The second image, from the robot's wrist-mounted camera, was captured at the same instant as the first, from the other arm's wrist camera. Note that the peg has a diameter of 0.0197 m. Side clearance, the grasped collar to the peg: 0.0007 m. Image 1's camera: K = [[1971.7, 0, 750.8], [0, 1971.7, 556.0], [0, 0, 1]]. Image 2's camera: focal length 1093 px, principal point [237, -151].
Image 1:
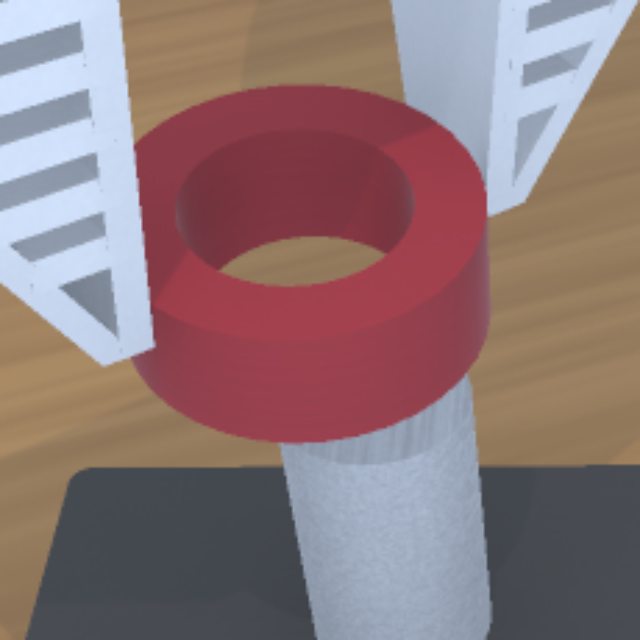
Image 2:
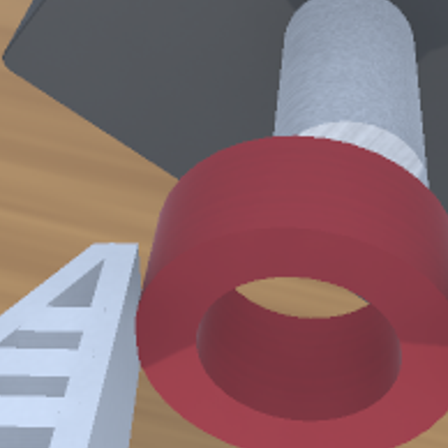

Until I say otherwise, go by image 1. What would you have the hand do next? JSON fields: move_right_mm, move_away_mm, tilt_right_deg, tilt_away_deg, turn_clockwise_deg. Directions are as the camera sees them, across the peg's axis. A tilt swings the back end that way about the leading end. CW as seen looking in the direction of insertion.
{"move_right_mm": 4.7, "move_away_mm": 1.1, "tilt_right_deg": -1, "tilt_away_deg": 5, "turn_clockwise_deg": 0}
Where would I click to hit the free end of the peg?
[372, 397]
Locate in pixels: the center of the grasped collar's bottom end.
[309, 311]
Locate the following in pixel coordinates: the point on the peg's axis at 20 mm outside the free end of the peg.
[350, 236]
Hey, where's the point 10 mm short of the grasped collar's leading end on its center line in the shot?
[299, 232]
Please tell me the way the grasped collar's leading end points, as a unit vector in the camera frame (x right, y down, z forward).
[-0.08, 0.62, 0.78]
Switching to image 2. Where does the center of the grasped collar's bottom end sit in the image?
[305, 251]
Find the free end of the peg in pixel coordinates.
[348, 188]
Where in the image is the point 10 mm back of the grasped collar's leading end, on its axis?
[300, 325]
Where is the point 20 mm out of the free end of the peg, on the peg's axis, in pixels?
[347, 309]
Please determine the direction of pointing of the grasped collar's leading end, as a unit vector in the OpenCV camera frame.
[0.11, -0.44, 0.89]
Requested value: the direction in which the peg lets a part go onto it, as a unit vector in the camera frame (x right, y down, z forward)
[0.10, -0.36, 0.93]
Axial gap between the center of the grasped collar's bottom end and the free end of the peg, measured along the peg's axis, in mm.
12.7 mm
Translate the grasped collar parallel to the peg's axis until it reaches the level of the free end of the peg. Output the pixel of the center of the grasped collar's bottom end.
[309, 179]
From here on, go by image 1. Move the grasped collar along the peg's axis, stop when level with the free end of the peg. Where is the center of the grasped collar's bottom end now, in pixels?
[326, 410]
